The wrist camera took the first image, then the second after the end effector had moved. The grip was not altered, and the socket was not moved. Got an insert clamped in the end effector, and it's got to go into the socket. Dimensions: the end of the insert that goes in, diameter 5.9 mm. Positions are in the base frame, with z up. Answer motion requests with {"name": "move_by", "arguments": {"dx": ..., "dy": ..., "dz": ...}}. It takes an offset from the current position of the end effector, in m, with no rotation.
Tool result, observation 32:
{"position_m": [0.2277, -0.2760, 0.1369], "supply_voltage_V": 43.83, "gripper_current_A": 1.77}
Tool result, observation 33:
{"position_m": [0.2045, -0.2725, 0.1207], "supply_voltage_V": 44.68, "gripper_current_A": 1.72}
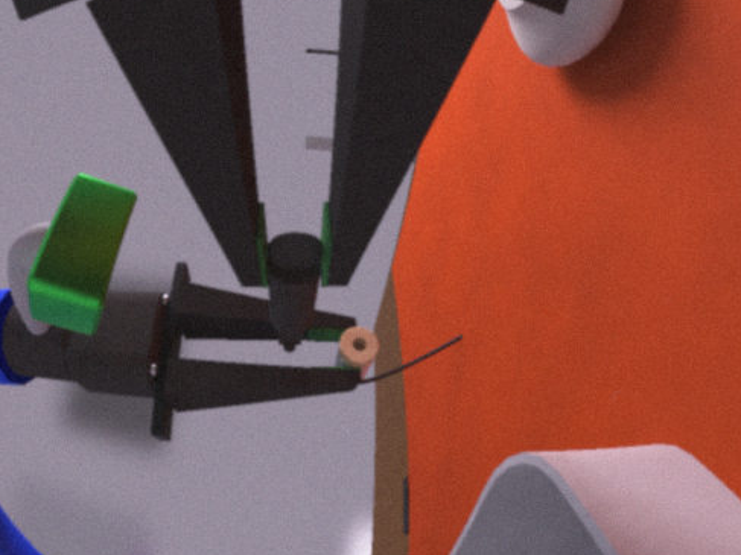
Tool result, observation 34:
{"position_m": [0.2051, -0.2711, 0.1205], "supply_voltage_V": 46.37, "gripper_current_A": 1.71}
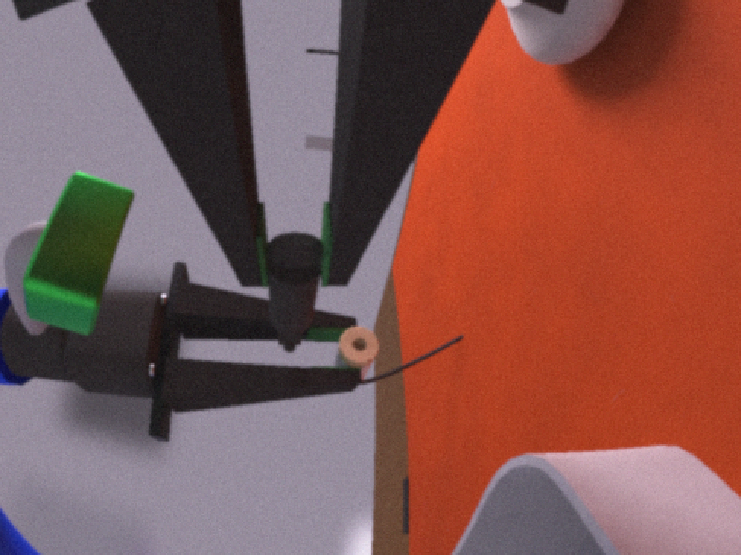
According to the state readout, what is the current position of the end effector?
[0.2051, -0.2711, 0.1205]
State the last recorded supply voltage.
46.37 V
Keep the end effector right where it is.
{"name": "move_by", "arguments": {"dx": 0.0000, "dy": 0.0000, "dz": 0.0000}}
